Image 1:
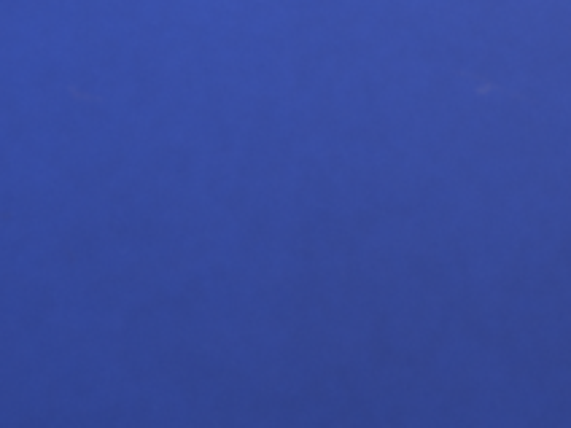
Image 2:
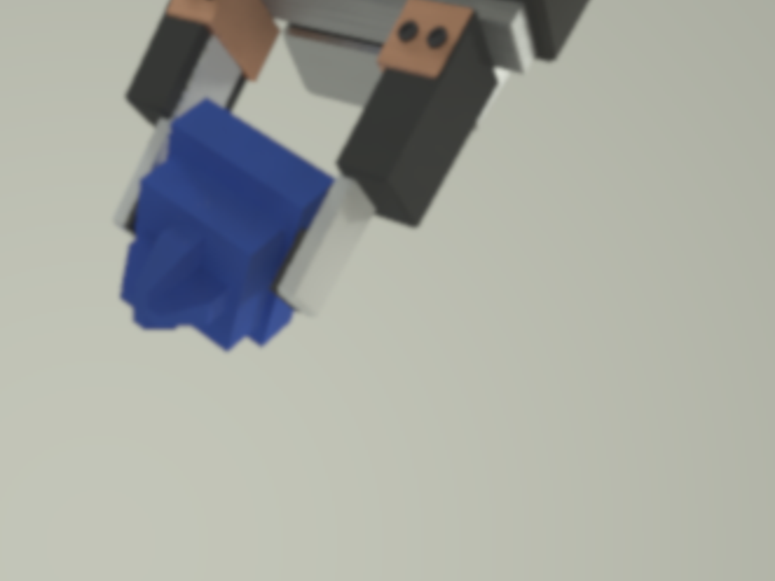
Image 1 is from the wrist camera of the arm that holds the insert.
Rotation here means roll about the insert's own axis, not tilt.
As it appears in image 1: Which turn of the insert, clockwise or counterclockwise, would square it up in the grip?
clockwise
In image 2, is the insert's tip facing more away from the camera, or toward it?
toward
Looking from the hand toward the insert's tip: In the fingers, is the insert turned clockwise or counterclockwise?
counterclockwise
